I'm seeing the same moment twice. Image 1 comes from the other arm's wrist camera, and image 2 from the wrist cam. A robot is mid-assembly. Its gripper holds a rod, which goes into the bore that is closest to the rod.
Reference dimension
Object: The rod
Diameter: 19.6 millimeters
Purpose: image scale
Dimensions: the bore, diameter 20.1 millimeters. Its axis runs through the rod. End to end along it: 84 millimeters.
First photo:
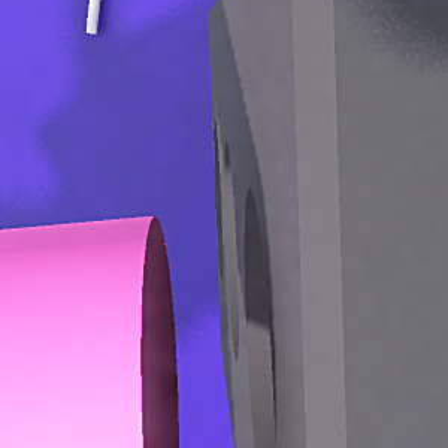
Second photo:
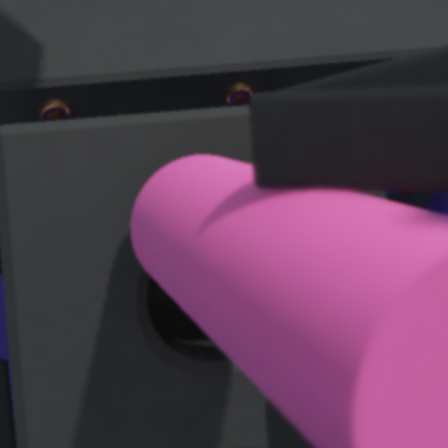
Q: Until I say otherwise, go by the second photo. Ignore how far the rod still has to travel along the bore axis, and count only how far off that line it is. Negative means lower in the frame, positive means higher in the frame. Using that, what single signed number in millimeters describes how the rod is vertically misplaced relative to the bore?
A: +11 mm

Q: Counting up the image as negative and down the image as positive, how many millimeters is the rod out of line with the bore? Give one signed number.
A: -11 mm

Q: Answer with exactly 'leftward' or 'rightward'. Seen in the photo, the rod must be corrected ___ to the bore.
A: rightward

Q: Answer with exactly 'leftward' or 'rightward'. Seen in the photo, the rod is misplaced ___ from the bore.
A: leftward

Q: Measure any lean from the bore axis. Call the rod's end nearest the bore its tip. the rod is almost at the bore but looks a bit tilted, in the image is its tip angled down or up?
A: its tip is angled up.

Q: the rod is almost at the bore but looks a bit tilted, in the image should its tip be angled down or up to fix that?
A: its tip should be angled down.

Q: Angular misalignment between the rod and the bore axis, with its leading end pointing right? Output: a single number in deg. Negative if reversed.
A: -2

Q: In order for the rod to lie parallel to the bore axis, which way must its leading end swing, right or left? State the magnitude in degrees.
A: 2° right
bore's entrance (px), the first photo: (257, 356)
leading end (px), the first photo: (162, 392)
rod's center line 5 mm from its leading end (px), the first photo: (65, 406)
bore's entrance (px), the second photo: (218, 295)
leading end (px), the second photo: (201, 224)
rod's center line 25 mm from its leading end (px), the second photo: (247, 250)
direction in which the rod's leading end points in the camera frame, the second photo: [-0.41, -0.01, 0.91]
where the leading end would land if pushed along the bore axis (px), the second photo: (193, 221)
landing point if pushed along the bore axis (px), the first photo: (272, 377)
